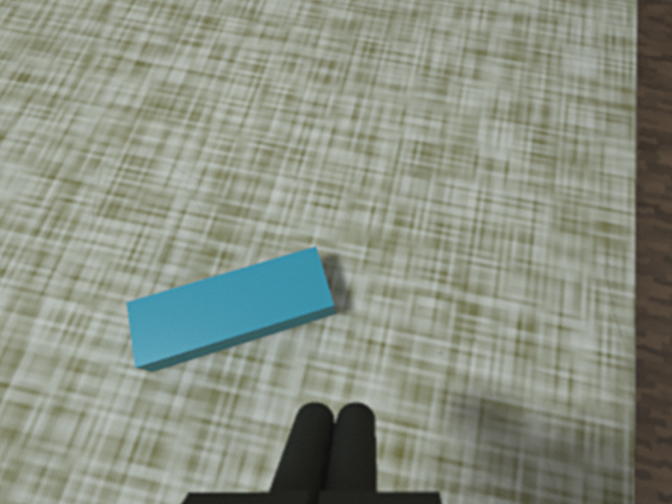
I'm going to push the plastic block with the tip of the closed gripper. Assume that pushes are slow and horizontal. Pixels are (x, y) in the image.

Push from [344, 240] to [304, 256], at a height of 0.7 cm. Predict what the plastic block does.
It slides along with almost no turn.
